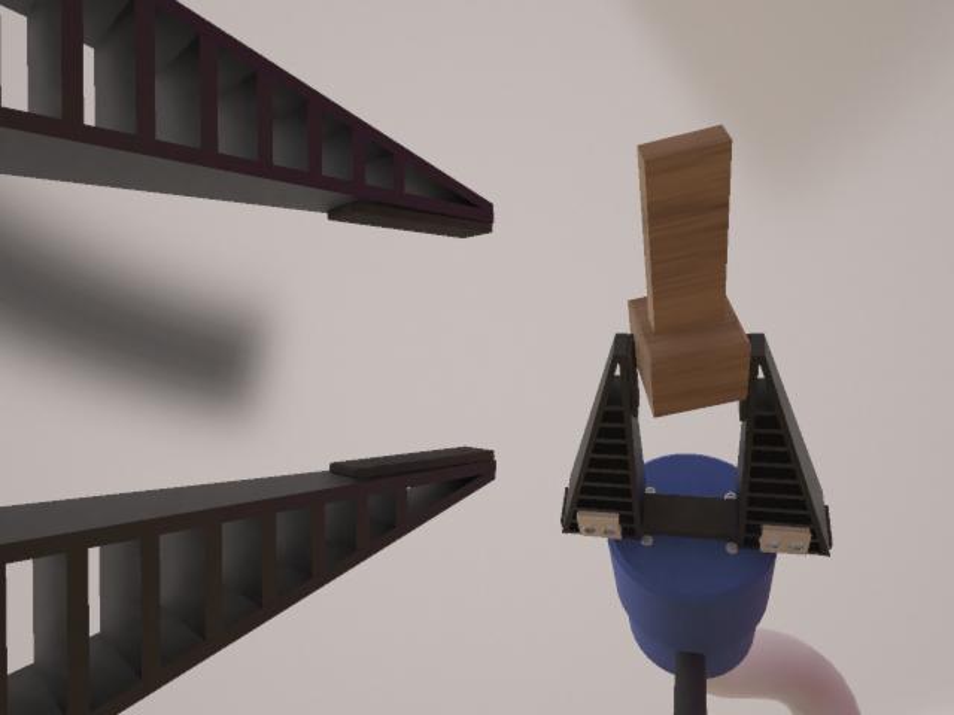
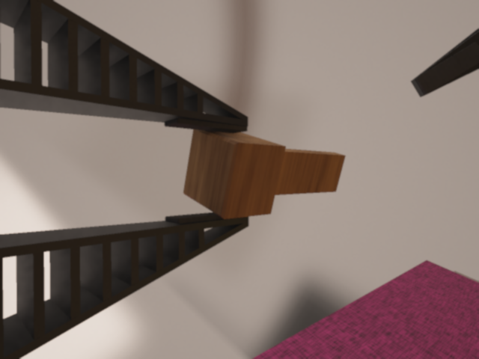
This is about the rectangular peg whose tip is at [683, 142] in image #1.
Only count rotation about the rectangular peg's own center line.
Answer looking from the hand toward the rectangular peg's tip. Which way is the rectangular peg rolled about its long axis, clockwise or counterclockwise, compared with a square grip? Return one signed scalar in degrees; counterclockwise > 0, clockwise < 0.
-17
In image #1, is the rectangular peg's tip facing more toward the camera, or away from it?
toward
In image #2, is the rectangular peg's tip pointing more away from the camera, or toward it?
away
